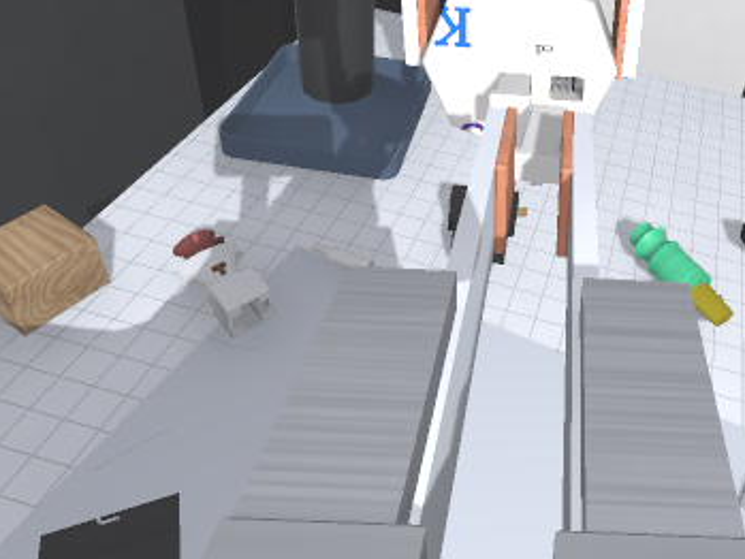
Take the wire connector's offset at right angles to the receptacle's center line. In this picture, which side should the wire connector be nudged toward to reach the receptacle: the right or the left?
It should be nudged toward the right.

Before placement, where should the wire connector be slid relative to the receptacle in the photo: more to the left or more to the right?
It should be slid more to the right.

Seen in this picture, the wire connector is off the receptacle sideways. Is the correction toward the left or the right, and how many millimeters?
Toward the right, 4.0 mm

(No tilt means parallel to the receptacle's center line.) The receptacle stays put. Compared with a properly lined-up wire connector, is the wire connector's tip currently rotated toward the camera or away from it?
The tip is rotated 3.5° toward the camera.

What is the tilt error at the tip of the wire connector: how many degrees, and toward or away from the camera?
3.5° toward the camera

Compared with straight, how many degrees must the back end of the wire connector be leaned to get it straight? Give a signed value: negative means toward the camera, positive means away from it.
-3.5°

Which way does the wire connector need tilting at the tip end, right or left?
Left

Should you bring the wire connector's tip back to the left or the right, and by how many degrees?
The left, 4.8°

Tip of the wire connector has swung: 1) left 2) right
2
